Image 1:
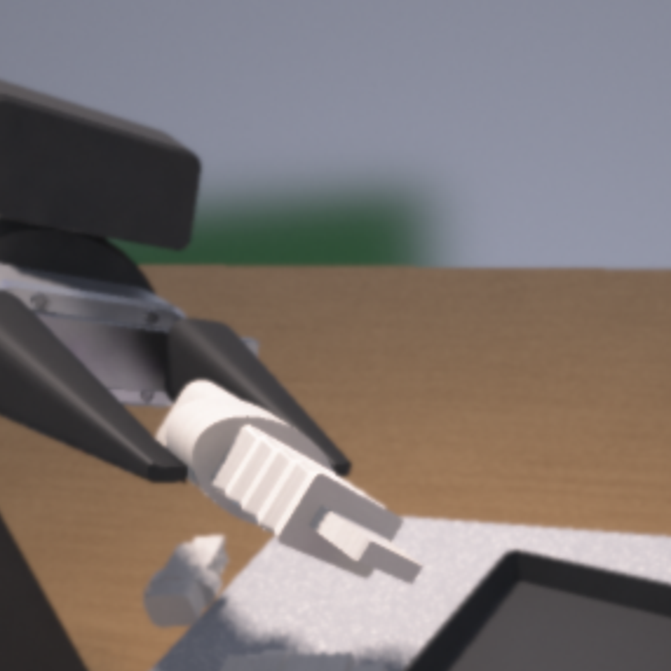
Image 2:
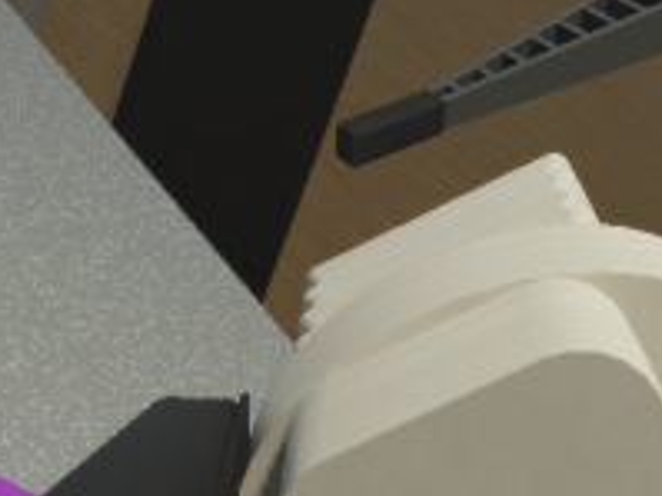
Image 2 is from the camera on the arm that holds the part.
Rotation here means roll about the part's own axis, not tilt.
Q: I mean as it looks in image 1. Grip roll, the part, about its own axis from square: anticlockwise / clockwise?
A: clockwise
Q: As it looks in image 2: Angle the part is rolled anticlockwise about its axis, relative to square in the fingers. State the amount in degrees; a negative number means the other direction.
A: 27
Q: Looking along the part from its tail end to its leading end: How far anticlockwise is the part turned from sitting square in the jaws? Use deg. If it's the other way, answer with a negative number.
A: 27
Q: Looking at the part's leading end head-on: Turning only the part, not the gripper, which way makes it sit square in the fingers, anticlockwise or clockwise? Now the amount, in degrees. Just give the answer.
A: 27° anticlockwise
